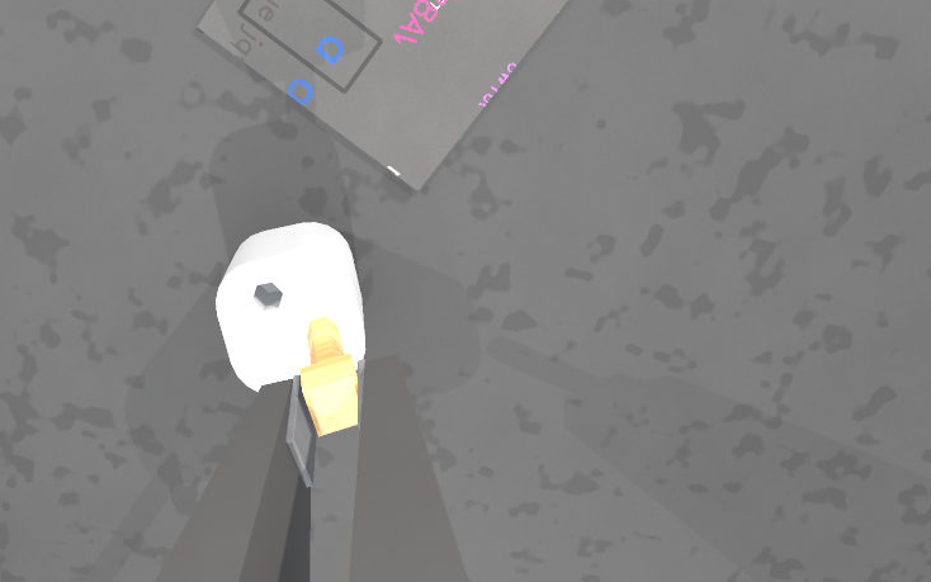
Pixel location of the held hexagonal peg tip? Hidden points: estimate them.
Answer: [322, 330]

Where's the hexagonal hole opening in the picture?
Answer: [267, 297]

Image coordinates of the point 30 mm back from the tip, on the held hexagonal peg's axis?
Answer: [335, 396]

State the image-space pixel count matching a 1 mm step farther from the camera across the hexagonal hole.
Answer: 3.7

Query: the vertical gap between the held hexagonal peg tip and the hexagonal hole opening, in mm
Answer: 11.9 mm

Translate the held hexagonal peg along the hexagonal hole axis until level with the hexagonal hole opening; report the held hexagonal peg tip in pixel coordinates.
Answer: [323, 312]

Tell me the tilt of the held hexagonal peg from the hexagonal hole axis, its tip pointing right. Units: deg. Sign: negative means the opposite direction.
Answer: -7

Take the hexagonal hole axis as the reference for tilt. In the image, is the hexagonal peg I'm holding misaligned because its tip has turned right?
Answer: No

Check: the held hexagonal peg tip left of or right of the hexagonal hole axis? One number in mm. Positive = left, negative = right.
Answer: -14.4

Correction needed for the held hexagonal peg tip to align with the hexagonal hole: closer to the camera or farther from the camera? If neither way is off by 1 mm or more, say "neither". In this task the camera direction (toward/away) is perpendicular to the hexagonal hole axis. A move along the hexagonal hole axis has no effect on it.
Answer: Closer

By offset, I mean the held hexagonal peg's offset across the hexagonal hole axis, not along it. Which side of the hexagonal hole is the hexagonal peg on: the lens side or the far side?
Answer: the far side

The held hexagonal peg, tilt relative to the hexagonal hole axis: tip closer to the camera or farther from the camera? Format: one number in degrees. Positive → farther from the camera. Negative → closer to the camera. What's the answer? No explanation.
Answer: -2

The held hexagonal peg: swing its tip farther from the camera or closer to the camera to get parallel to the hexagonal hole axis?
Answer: Farther

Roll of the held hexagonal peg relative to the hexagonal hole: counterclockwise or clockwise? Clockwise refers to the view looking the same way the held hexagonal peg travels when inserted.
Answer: Counterclockwise

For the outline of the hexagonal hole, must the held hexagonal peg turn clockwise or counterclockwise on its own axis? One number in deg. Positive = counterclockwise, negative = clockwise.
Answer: -4
